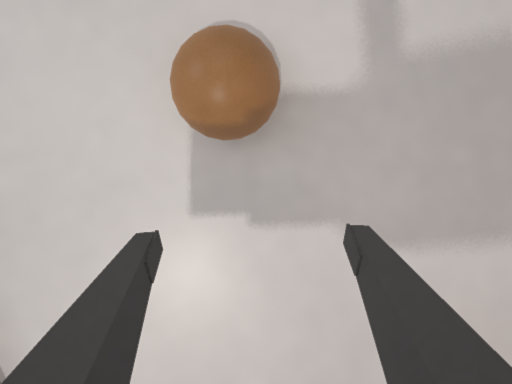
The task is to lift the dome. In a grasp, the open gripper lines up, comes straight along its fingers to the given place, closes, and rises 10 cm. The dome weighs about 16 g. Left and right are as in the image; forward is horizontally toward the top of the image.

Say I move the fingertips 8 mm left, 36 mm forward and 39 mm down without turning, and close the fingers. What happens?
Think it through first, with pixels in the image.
Open fingertips: (162, 128) and (303, 124)
Their height above the table: 5 mm
Way in: clear.
The fingers overlap it by 9 mm from their tips.
They only catch its edge, so the first finger pushes it aside.
Answer: A finger catches its edge, and pushes it aside.

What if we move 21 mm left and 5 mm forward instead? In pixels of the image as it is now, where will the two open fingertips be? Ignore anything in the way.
(95, 225) and (281, 219)

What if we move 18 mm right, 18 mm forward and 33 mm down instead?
(223, 173) and (365, 169)

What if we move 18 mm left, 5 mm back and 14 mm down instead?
(122, 239) and (283, 234)

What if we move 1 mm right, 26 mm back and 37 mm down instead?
(188, 269) and (321, 264)

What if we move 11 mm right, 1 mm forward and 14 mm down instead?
(202, 225) and (364, 220)

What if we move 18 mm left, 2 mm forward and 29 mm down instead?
(135, 212) and (280, 208)

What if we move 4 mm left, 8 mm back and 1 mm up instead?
(149, 263) and (331, 257)

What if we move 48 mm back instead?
(167, 370) and (338, 363)
